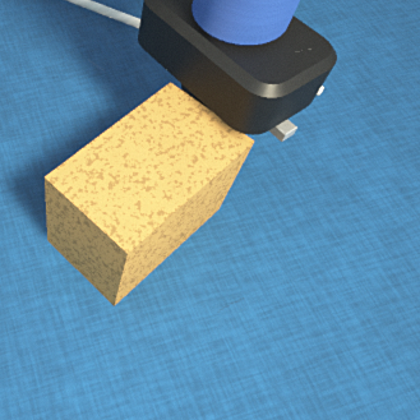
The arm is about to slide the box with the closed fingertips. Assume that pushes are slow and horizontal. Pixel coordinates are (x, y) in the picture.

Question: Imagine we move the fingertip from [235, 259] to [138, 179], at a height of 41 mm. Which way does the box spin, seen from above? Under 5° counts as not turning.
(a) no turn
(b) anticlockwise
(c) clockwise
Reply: a
